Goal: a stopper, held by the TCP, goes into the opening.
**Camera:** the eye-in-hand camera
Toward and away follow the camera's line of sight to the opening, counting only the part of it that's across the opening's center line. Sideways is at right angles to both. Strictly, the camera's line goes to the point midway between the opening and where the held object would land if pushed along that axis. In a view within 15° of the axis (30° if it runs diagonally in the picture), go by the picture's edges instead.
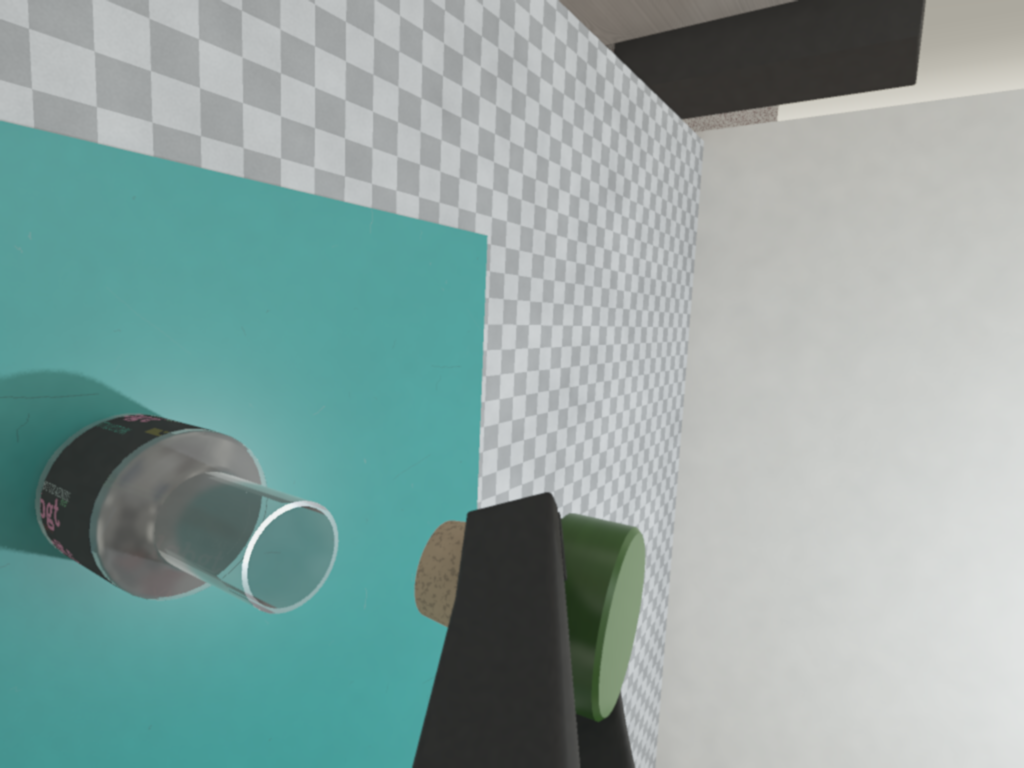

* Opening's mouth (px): (293, 556)
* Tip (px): (441, 567)
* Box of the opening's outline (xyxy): [247, 506, 334, 608]
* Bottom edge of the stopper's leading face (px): (425, 616)
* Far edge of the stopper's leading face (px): (459, 576)
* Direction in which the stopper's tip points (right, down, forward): [-0.91, -0.12, 0.40]
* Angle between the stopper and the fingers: 66 degrees
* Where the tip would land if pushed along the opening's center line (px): (312, 522)

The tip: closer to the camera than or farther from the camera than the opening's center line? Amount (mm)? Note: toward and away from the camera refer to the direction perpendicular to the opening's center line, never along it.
1 mm farther

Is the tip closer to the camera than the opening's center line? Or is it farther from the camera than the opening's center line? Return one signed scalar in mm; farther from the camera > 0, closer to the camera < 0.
1

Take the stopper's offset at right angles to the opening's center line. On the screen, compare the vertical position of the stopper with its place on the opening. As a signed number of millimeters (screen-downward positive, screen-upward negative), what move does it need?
+10 mm

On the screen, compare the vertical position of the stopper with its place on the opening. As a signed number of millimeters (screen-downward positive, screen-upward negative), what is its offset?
-10 mm

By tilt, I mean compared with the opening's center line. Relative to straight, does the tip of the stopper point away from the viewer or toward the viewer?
toward

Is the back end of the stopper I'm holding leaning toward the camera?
No.

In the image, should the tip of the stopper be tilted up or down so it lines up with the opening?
up
